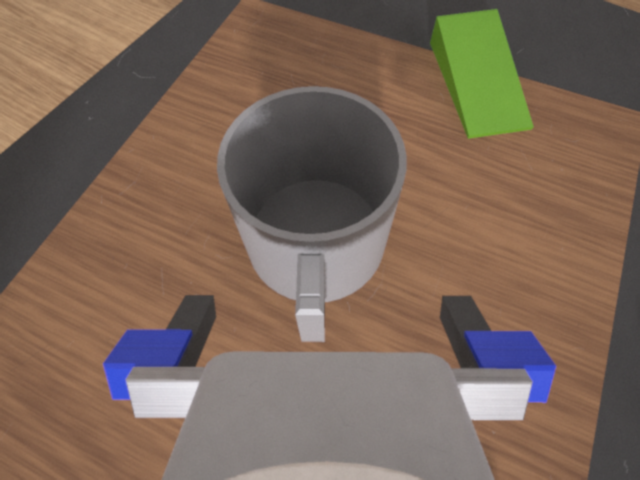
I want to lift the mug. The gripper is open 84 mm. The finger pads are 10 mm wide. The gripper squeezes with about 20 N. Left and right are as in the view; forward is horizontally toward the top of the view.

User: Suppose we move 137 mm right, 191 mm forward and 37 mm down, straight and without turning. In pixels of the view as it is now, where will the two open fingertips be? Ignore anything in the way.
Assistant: (472, 35) and (604, 34)

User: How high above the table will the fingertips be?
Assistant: 53 mm

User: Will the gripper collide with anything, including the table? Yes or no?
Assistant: Yes
